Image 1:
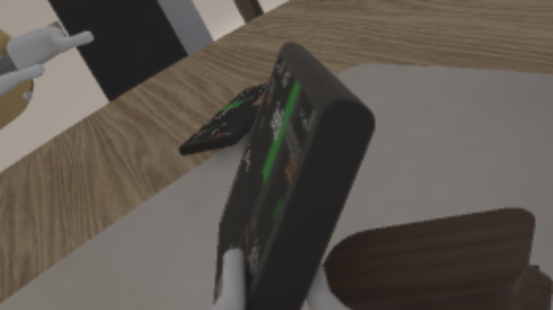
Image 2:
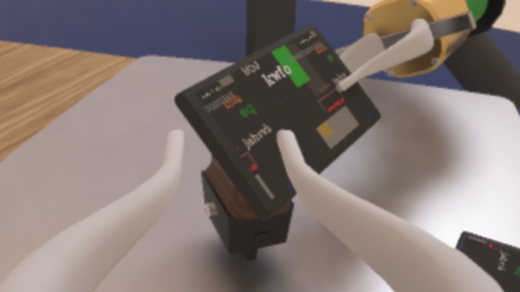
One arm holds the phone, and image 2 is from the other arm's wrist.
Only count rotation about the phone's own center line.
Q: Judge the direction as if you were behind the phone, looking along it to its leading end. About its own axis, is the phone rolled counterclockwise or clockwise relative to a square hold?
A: Clockwise

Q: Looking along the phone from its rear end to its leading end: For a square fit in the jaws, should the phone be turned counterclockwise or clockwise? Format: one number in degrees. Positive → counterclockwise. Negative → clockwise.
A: 19

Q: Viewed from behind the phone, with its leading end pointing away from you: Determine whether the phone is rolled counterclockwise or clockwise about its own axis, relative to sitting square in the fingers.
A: Clockwise

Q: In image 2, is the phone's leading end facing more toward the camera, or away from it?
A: Toward
